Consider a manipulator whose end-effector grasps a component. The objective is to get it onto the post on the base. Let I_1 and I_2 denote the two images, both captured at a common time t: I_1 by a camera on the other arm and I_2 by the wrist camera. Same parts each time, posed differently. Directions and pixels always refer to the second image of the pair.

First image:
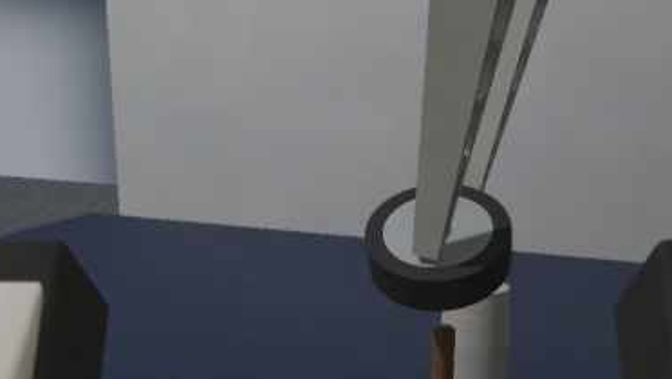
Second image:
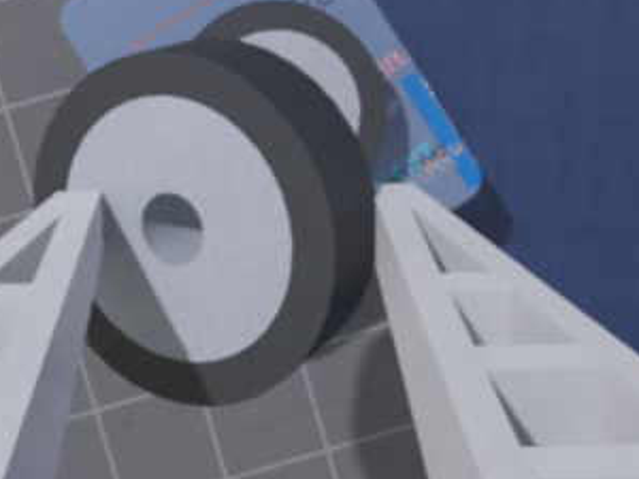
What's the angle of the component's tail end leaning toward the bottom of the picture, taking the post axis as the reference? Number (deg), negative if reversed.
3

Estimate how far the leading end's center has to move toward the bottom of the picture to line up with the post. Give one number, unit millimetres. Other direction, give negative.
-0.1

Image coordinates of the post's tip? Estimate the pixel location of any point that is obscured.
(291, 163)

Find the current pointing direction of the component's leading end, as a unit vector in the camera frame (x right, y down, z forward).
[0.48, -0.07, 0.87]

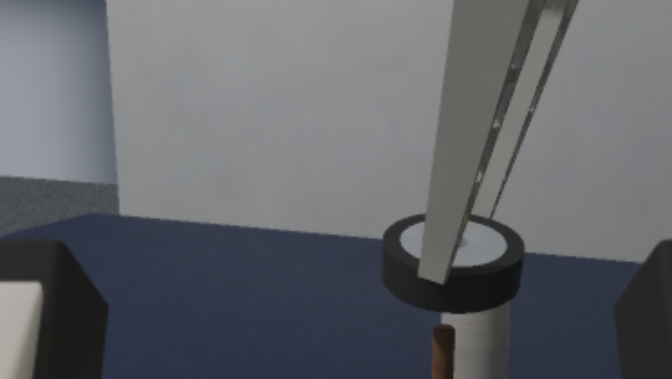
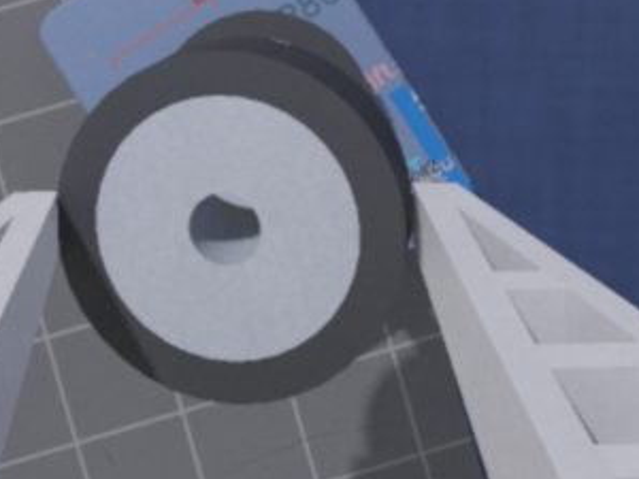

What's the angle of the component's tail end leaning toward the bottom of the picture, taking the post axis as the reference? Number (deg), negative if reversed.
5

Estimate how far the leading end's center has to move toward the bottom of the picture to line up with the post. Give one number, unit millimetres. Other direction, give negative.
-1.9

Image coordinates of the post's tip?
(271, 163)

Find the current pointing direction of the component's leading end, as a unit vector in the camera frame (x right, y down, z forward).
[0.21, -0.07, 0.98]

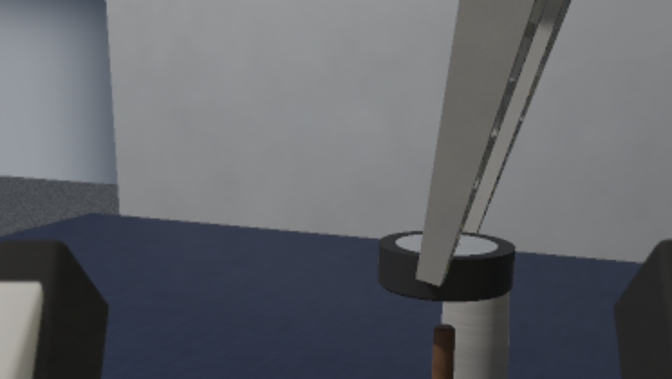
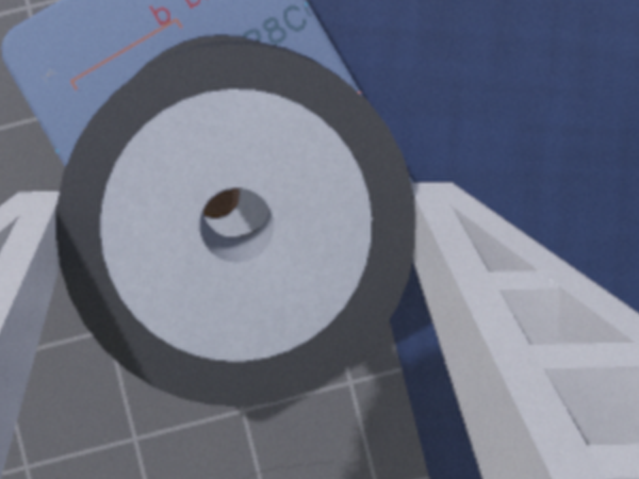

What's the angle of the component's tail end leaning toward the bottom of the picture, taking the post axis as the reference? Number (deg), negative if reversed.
1

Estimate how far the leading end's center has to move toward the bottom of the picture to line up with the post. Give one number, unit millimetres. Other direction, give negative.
1.1

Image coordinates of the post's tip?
(215, 195)

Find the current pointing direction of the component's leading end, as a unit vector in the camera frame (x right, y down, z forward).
[-0.02, 0.02, 1.00]

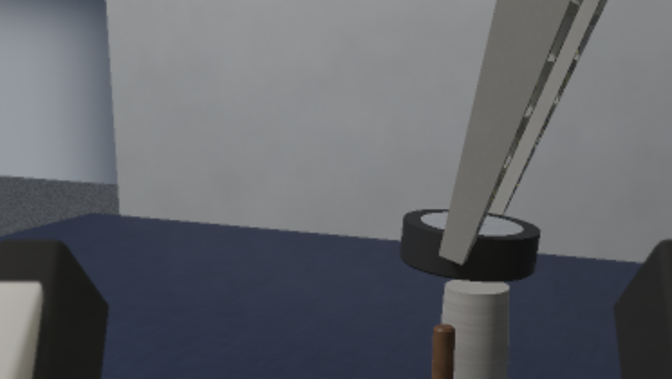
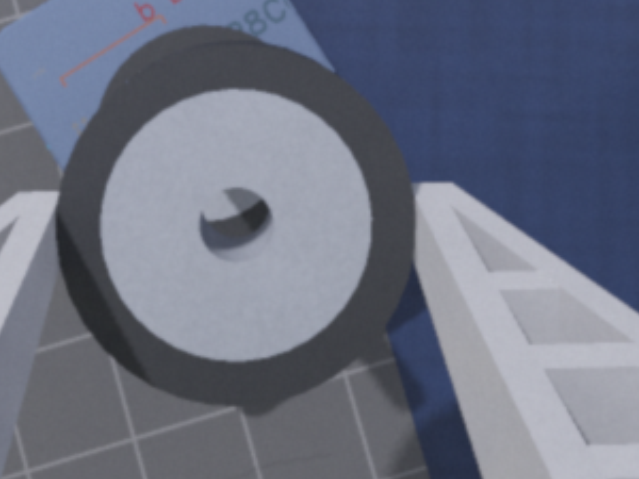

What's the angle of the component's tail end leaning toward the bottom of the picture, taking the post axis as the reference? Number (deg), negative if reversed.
4

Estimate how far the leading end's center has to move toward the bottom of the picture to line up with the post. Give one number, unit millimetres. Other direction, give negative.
-4.4

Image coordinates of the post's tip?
(196, 154)

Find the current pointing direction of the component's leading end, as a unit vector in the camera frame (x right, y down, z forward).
[-0.02, 0.02, 1.00]
